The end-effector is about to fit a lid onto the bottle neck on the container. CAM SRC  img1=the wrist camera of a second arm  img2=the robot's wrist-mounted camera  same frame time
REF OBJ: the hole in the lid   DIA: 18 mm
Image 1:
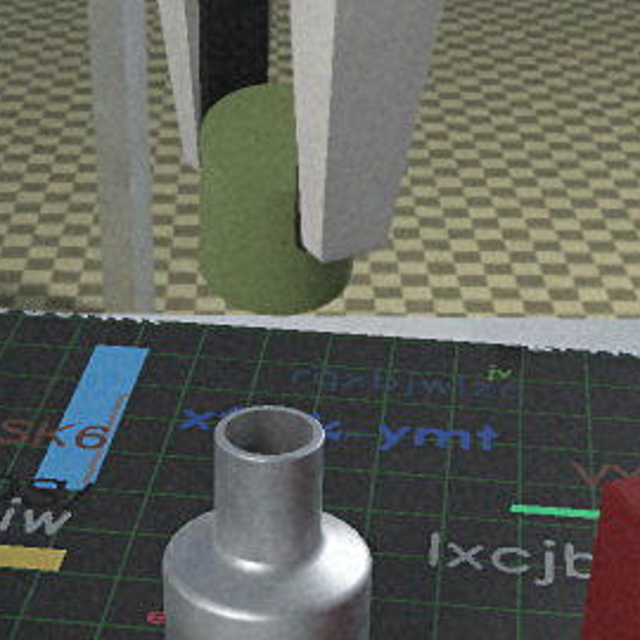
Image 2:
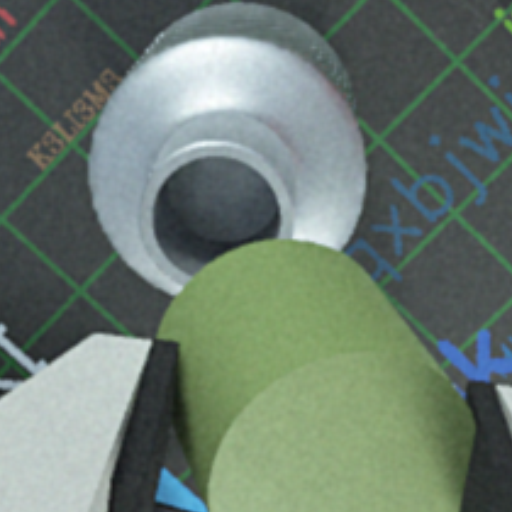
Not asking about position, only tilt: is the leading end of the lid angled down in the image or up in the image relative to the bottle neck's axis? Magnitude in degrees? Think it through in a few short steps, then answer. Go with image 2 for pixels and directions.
Leading end at [272, 349]
20 mm back along its center line: [339, 465]
If it were straight, that would be at [267, 431]
The difference has a component of 38.1 px down in the image
At about 12.07 px/mm, that's 38.1 / 12.07 = 3.2 mm
Its back end leans asin(3.2 / 20) = 9° that way, so its leading end points up in the image
=> up, 9°
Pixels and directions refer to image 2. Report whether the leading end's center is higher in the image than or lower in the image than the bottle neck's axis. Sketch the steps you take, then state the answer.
Leading end at [272, 349], bottle neck at [216, 219]
Gap along the axis ≈ 31.9 mm
Pushed straight on, it lands at [278, 257]
Its miss has a component of 38.1 px down in the image
Scale that way ≈ 8.87 px/mm
Offset = 38.1 / 8.87 = 4.3 mm
=> lower
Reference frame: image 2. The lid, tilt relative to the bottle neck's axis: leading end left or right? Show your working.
Leading end at [272, 349]
20 mm back along its center line: [339, 465]
If it were straight, that would be at [267, 431]
The difference has a component of 72.1 px right
At about 12.94 px/mm, that's 72.1 / 12.94 = 5.6 mm
Its back end leans asin(5.6 / 20) = 16° that way, so its leading end points left
=> left
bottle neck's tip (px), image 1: [269, 431]
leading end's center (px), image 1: [275, 262]
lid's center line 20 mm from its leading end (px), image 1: [283, 148]
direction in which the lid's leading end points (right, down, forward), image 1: [-0.06, 0.58, 0.81]
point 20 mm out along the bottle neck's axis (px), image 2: [204, 267]
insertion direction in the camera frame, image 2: [0.02, -0.27, 0.96]
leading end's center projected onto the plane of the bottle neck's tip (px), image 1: [273, 458]
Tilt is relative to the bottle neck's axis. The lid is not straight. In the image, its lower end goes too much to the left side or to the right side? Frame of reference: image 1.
left
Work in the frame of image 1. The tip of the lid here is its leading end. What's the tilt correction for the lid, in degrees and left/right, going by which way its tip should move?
2° right
